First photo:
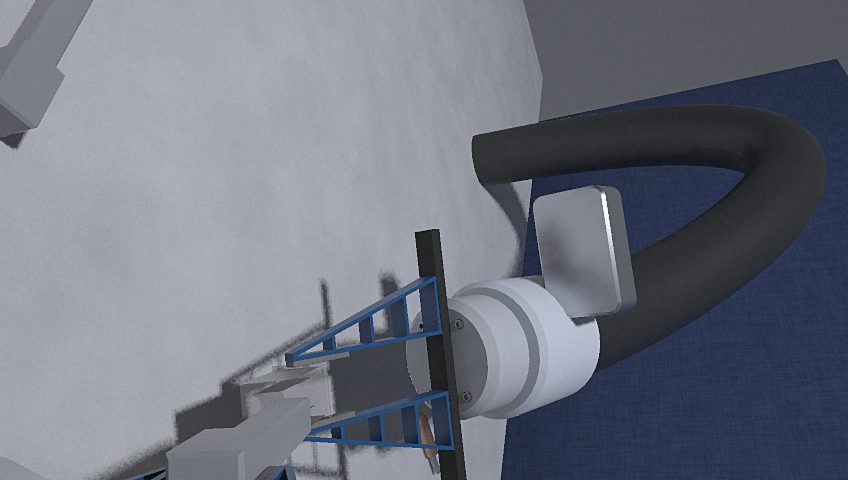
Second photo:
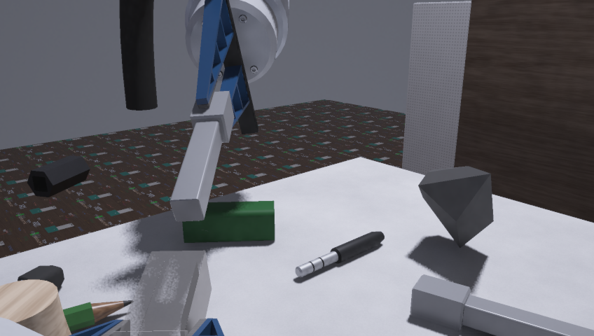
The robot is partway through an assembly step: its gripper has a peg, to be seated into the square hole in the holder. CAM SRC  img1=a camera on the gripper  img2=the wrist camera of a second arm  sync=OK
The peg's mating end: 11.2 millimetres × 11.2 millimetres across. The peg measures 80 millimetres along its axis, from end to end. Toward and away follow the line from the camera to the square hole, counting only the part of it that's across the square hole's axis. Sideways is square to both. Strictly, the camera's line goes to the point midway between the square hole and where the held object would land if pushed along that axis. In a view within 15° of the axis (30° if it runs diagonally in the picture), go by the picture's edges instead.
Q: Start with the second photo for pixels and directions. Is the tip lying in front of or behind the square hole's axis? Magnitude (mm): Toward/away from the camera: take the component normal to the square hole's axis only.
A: 13.4 mm in front
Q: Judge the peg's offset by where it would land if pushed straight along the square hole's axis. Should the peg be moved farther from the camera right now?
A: Yes
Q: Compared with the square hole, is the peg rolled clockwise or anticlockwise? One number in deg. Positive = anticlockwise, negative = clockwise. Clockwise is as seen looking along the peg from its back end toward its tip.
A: -3
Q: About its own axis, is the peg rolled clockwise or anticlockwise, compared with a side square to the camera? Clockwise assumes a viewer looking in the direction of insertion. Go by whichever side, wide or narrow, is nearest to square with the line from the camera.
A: Clockwise
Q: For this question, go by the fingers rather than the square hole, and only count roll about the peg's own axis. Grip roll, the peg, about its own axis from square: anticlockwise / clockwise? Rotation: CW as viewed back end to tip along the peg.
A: Anticlockwise
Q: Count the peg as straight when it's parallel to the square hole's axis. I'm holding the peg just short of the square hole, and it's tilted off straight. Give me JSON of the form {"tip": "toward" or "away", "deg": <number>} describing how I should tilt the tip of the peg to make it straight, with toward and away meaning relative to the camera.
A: {"tip": "toward", "deg": 6}
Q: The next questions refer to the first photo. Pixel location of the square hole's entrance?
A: (268, 409)
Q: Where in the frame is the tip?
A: (293, 415)
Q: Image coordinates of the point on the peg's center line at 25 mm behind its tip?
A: (273, 432)
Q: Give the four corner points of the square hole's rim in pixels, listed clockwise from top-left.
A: (250, 394), (283, 391), (286, 425), (253, 428)
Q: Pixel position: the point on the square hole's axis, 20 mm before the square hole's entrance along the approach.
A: (245, 422)
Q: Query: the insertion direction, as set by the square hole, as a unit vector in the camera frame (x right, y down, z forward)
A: [0.13, 0.06, 0.99]
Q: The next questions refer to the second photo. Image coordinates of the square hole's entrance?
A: (182, 270)
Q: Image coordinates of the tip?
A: (186, 211)
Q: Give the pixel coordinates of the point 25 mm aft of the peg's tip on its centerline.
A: (198, 170)
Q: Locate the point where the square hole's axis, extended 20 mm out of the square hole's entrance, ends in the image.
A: (193, 235)
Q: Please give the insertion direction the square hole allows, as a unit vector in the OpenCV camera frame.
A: [0.00, 0.52, -0.85]
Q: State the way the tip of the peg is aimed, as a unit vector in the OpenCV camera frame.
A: [-0.01, 0.61, -0.79]
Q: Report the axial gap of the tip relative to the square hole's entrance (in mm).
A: 16.8
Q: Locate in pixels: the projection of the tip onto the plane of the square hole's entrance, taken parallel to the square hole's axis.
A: (177, 240)
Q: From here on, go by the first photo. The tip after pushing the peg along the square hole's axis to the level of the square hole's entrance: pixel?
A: (308, 405)
